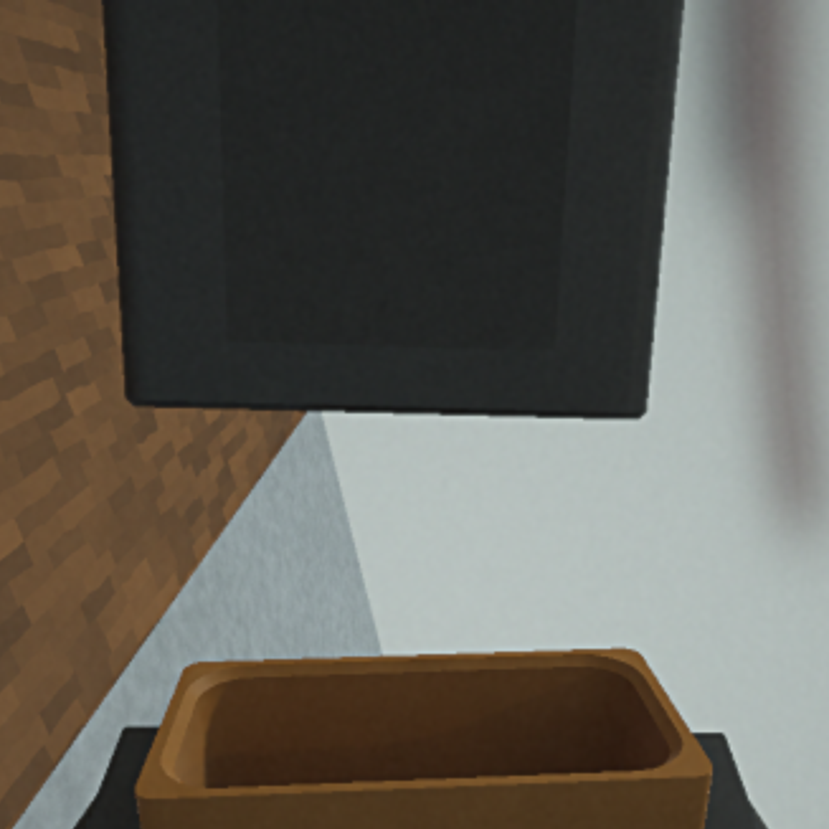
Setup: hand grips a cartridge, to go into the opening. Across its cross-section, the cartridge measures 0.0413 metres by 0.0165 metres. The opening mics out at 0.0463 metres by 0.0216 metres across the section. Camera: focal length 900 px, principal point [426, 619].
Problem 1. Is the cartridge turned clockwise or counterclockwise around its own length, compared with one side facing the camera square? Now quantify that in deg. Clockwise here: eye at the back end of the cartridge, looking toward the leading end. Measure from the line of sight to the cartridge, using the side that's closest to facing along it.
Counterclockwise, 1°
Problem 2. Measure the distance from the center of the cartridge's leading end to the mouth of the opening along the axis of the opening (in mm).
29.8 mm
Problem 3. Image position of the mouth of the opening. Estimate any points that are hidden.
[421, 712]
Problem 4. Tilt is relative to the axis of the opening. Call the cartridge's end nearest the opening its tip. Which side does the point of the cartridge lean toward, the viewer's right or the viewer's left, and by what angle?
The viewer's left, 2°
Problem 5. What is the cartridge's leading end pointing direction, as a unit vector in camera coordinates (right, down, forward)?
[-0.03, 0.96, 0.26]
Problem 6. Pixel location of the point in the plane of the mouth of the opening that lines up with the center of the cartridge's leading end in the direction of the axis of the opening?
[395, 712]
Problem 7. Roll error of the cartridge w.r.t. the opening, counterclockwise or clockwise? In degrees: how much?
0°
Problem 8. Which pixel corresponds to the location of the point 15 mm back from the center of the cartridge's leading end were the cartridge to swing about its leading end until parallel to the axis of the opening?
[384, 218]
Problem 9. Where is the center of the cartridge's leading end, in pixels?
[389, 409]
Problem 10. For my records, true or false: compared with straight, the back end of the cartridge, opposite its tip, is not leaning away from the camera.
False
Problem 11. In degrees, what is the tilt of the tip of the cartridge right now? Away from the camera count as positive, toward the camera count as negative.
-8°
